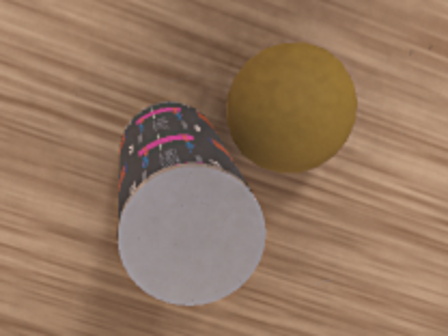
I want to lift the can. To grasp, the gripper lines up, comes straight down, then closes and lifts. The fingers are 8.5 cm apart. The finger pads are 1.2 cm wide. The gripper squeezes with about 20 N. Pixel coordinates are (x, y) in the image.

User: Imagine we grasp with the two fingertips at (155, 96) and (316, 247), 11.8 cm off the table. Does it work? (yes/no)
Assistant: no
